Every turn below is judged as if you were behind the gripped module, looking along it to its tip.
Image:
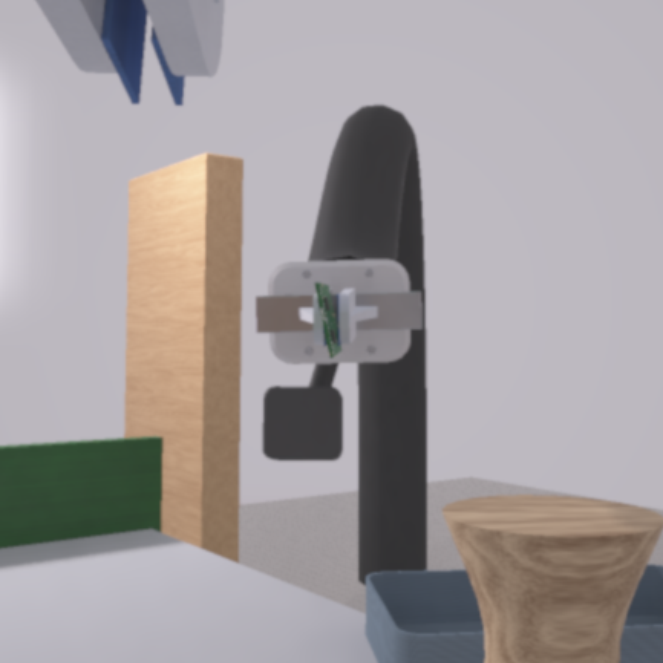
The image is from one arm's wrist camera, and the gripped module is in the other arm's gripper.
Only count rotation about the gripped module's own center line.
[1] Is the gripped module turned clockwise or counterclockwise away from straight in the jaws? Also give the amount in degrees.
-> 10 deg clockwise
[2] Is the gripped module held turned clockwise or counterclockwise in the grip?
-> clockwise
